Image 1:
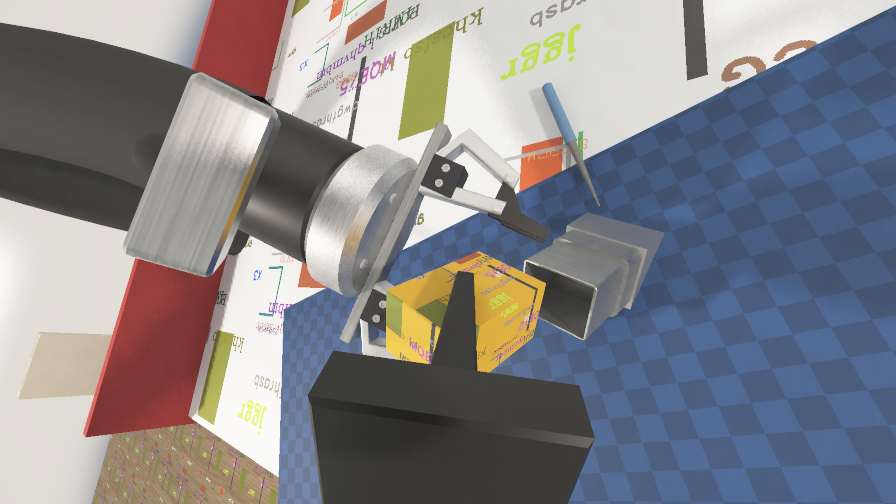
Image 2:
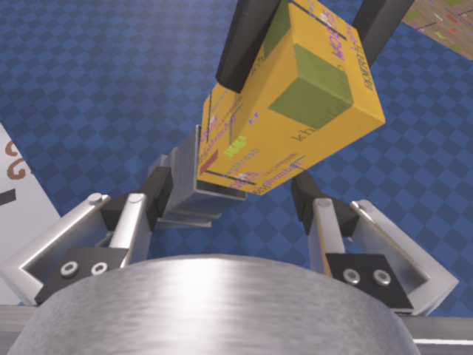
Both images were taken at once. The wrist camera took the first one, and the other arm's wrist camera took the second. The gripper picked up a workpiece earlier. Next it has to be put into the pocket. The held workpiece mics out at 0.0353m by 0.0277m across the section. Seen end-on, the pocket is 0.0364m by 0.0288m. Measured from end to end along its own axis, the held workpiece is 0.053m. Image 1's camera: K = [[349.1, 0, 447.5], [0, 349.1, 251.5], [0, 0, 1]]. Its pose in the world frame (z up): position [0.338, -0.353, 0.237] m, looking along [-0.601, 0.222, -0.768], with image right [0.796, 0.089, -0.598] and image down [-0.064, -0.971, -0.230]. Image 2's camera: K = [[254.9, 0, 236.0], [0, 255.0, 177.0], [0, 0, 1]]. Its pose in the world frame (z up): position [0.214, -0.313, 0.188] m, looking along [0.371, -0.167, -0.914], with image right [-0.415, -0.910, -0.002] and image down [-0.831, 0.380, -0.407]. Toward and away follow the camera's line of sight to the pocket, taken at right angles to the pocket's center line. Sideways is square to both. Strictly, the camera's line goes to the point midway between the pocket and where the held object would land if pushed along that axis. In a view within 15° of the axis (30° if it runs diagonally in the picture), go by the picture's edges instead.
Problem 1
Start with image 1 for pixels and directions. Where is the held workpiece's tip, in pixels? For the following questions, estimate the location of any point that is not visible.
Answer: (505, 292)

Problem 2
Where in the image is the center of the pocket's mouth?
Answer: (553, 298)

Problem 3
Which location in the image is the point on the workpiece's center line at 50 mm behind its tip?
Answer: (422, 341)

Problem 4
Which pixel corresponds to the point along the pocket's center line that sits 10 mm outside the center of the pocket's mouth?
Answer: (542, 307)

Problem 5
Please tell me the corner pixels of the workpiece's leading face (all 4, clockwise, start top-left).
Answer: (480, 252), (545, 283), (532, 335), (473, 300)

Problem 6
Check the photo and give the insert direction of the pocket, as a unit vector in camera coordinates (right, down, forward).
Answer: [0.72, -0.31, 0.63]

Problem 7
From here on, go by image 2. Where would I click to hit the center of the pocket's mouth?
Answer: (222, 162)

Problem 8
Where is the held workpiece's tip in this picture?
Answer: (231, 148)

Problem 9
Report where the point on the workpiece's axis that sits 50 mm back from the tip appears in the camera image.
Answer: (325, 57)

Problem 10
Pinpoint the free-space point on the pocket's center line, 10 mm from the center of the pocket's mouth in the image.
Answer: (232, 154)

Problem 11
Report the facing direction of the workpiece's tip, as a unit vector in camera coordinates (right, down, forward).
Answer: [-0.50, 0.39, 0.78]

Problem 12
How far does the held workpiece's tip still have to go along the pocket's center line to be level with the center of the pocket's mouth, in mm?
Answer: 28 mm

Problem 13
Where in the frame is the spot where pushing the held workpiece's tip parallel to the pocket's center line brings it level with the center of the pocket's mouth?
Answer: (201, 173)

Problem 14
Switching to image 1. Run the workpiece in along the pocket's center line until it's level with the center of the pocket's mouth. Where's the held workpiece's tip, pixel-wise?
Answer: (539, 271)

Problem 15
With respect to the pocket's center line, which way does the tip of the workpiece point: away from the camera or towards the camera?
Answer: Away

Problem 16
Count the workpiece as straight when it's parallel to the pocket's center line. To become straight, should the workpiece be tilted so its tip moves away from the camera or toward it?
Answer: It should be tilted so its tip moves toward the camera.

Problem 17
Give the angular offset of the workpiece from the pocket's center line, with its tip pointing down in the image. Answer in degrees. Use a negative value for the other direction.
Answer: 1

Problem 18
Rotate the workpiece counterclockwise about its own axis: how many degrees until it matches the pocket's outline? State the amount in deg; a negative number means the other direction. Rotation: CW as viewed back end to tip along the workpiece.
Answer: 3

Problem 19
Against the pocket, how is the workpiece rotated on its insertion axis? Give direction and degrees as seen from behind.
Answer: Clockwise 3°

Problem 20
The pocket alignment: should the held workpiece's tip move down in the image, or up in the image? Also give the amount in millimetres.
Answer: Down, 15 mm

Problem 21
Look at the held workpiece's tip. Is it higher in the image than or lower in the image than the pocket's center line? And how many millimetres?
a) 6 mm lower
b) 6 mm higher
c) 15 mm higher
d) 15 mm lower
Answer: c

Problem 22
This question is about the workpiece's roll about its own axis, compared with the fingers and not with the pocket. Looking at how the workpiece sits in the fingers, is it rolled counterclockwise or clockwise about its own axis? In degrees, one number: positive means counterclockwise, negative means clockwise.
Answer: 0
